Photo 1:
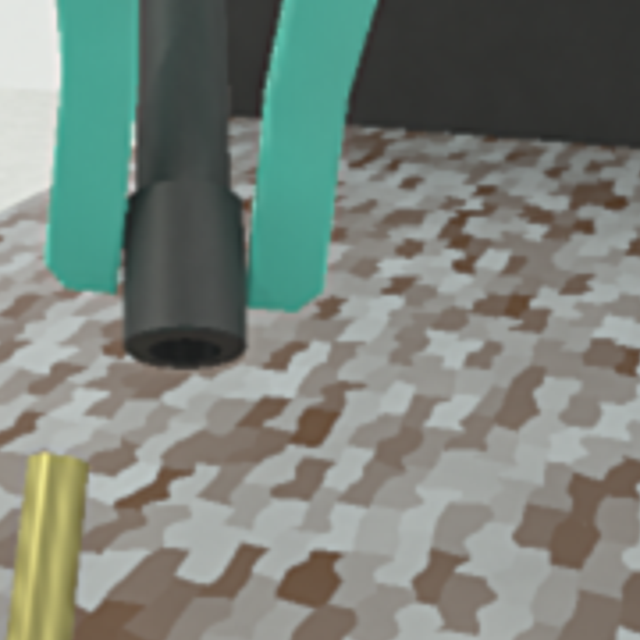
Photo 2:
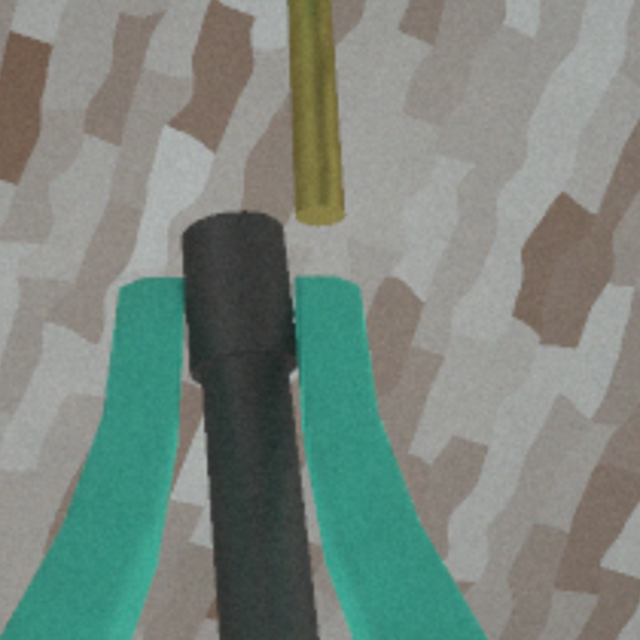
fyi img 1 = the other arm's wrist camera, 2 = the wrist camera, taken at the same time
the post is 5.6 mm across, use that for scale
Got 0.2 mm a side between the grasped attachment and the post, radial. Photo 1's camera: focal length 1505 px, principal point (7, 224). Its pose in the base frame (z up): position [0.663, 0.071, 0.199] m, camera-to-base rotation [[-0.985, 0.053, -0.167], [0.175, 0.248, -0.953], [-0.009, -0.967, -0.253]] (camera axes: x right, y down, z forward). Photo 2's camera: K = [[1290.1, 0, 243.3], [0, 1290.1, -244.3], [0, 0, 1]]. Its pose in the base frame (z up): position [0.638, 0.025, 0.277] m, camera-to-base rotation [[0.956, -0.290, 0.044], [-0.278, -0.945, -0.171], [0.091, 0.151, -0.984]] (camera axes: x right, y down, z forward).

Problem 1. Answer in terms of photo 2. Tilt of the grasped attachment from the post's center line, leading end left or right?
left
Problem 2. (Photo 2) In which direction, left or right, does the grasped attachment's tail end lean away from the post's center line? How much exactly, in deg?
5° right
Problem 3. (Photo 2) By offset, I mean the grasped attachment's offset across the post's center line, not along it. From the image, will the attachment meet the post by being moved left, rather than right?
No
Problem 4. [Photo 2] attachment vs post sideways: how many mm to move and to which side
9.2 mm, right
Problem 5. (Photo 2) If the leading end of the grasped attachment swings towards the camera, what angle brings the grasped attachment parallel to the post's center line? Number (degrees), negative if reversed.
0
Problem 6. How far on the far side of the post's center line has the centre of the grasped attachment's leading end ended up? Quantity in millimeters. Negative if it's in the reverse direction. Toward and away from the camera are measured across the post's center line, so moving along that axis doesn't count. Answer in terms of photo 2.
-13.3
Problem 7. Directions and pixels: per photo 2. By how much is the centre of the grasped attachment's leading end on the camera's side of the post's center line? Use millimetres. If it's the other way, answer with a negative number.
13.3
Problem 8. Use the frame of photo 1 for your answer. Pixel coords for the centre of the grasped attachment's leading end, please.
(184, 350)
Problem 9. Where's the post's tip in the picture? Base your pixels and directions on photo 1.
(58, 462)
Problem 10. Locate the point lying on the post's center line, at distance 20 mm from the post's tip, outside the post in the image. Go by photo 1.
(81, 254)
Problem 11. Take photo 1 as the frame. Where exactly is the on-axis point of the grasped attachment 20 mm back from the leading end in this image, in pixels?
(182, 132)
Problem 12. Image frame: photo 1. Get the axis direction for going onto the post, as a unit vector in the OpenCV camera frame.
[-0.12, 0.91, -0.40]
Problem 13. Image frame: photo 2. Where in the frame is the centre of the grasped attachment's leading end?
(232, 231)
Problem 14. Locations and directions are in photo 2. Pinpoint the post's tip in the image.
(320, 216)
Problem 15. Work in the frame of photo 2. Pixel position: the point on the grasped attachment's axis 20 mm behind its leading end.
(252, 452)
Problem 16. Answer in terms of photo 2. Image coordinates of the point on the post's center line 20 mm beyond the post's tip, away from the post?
(329, 411)
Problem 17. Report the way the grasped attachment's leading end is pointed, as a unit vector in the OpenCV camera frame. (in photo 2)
[-0.09, -0.73, 0.67]
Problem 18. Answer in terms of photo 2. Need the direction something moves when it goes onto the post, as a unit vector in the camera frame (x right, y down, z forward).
[-0.01, -0.73, 0.68]
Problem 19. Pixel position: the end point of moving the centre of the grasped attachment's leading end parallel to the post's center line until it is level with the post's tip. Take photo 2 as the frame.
(232, 164)
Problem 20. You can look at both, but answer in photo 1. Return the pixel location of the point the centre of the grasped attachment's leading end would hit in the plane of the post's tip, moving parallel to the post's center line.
(178, 434)
